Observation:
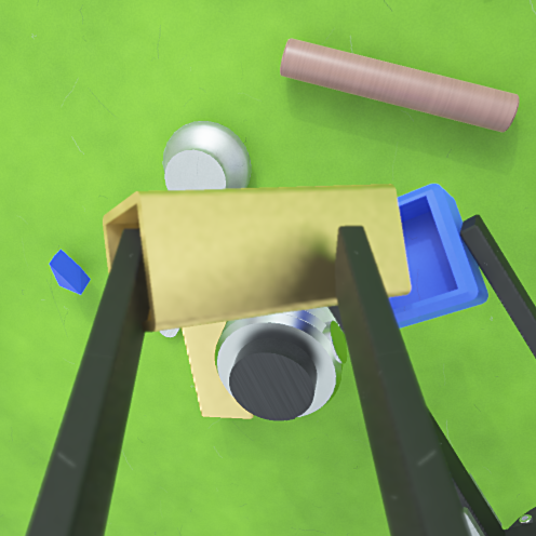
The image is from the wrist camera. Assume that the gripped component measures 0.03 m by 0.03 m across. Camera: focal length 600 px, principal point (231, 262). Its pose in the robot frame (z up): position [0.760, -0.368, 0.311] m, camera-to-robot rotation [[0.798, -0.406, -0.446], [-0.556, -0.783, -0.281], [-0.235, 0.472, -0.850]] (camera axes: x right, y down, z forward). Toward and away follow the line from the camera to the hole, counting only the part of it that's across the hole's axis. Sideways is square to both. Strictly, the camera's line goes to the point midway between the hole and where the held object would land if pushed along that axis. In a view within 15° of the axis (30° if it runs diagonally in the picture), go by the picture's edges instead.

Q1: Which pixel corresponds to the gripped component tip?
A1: (366, 246)
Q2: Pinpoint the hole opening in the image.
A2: (394, 258)
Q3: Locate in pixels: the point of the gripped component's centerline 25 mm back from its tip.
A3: (293, 253)
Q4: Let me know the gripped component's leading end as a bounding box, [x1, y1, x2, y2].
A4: [327, 182, 412, 302]
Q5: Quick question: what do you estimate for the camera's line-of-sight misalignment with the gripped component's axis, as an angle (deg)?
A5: 50
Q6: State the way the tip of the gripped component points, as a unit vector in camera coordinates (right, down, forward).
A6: [0.88, -0.08, 0.47]
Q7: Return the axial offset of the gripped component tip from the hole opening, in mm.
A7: 28
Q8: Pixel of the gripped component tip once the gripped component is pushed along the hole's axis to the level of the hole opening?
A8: (395, 258)
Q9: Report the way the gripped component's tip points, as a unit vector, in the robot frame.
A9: [0.53, -0.56, -0.64]
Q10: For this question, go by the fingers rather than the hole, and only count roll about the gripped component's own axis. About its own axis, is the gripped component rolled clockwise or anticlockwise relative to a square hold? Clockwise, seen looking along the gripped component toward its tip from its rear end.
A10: Anticlockwise
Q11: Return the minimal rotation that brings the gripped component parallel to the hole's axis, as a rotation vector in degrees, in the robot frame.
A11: [2, 25, -20]
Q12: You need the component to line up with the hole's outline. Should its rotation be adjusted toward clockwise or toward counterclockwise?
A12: It should be adjusted toward counterclockwise.
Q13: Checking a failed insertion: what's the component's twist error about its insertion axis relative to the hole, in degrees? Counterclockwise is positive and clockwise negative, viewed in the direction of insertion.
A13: -13°
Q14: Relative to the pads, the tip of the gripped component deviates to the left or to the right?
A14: Right
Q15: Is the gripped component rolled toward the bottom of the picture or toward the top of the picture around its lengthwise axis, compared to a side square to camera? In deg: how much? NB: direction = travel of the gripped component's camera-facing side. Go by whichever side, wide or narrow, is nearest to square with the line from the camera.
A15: 5° up
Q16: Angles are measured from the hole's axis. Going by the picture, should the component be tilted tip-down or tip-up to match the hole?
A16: tip-down
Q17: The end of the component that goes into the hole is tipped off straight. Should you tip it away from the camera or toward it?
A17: away
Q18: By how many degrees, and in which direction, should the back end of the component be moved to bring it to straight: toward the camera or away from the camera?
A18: 25°, toward the camera
